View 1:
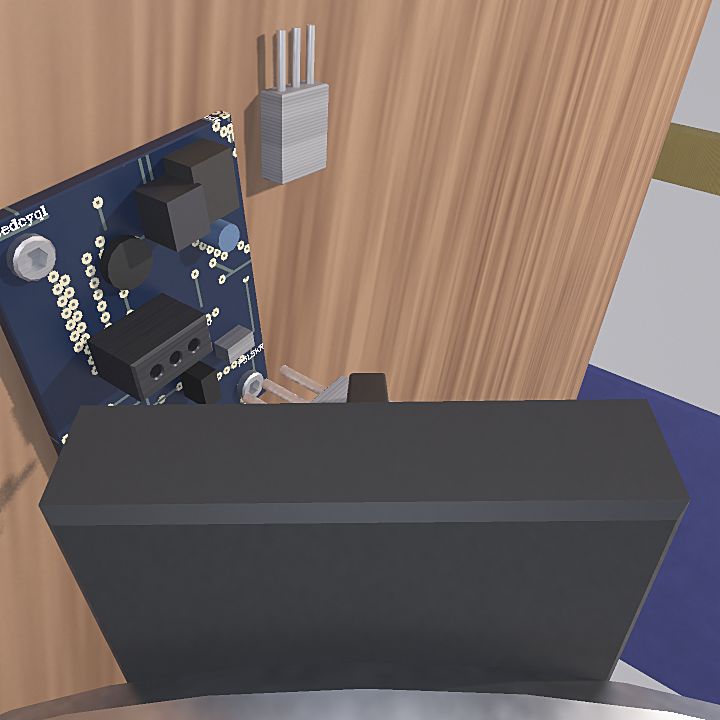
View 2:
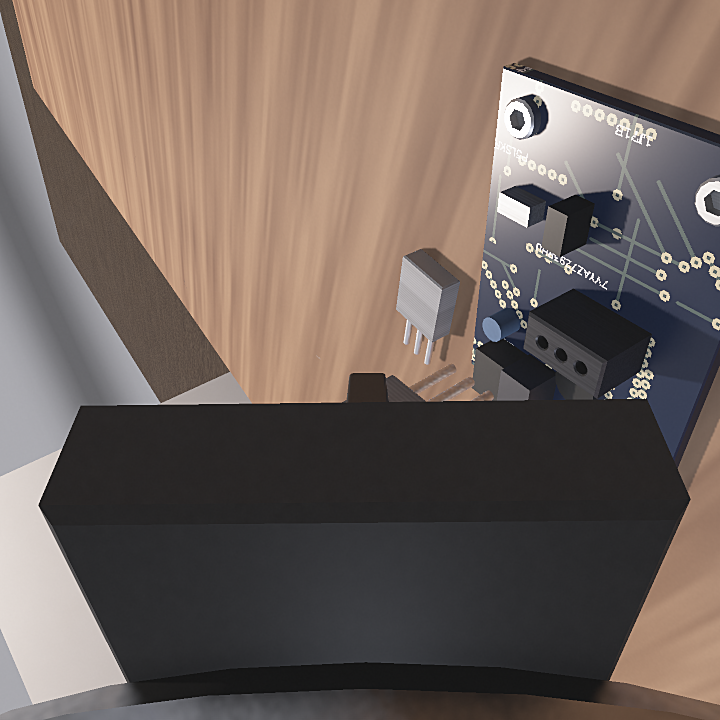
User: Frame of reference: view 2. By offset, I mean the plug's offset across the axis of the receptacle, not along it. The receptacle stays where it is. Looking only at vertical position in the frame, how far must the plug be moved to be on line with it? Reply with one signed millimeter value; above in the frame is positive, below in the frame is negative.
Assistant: -2.9 mm
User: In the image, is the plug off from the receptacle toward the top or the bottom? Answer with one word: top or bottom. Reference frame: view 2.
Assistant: top
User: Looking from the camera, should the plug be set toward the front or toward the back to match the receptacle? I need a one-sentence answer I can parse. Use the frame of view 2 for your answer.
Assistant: It should be set toward the front.
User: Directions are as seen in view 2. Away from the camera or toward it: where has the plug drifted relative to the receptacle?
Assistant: Away from it
